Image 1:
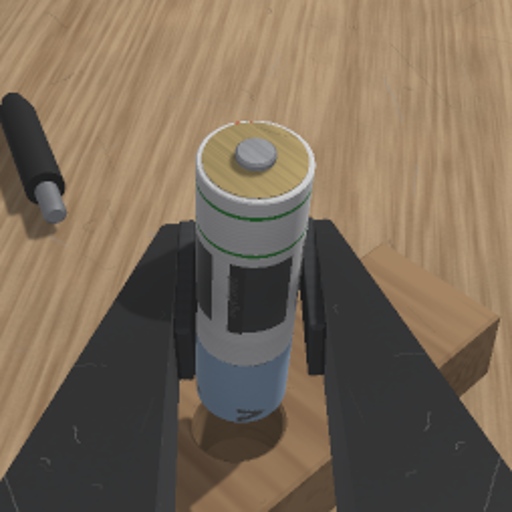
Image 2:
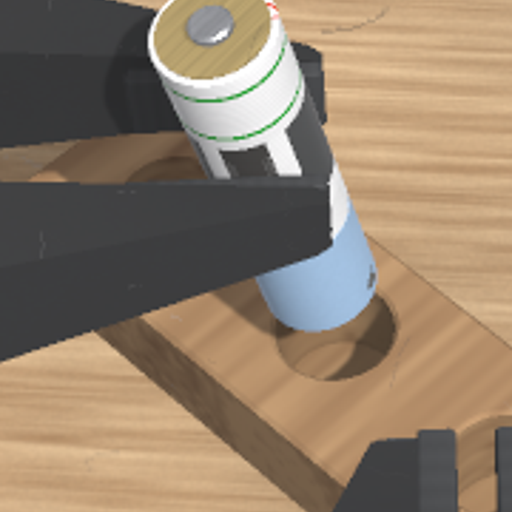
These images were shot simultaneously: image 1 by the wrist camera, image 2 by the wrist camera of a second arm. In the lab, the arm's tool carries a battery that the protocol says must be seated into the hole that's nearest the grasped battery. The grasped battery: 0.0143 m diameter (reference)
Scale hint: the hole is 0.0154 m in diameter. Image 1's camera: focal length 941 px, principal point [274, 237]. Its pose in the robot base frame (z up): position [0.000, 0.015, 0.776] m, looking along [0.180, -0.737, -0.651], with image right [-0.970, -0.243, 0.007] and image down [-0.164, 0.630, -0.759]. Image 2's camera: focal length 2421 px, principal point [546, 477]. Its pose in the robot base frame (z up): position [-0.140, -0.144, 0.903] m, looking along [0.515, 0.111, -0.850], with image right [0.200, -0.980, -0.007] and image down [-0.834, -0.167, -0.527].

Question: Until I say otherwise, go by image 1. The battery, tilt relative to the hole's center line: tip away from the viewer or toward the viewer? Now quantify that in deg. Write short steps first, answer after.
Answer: If it were straight, the battery would be seen about 41° from end-on
It's seen about 32° from end-on
Its tail end leans 41 - 32 = 9° toward the viewer, so its tip points away from the viewer
Final answer: 9 degrees away

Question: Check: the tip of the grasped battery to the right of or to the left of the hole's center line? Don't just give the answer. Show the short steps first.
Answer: Tip at [241, 383], hole at [237, 421]
Gap along the axis ≈ 10.4 mm
Pushed straight in, it lands at [242, 424]
Its miss has a component of 4.2 px to the right
Scale that way ≈ 6.01 px/mm
Offset = 4.2 / 6.01 = 0.7 mm
Final answer: right

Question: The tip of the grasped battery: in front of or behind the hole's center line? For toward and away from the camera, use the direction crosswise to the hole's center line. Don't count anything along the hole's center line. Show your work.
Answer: Image 1: tip at [241, 383], hole at [237, 421]
Image 2: tip at [321, 283], hole at [334, 327]
Let g be the gap along the axis, d the offset away from image 1's camera, and s the offset to the right in image 1
s ≈ 0.7 mm
In image 1 it looks 5.8 mm out along the axis: 0.62 g + 0.78 d = 5.8
In image 2 it looks -0.8 mm across the axis (right is positive): 1.0 d - 0.07 s = -0.8
Solving: g = 10.3 mm, d = -0.8 mm
Final answer: in front
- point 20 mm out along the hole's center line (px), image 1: [235, 338]
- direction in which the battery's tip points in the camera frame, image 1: [-0.06, 0.65, 0.75]
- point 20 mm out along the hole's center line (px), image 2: [320, 231]
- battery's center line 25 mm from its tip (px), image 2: [271, 166]
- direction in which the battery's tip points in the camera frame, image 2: [0.15, 0.47, 0.87]
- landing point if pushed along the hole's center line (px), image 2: [328, 332]
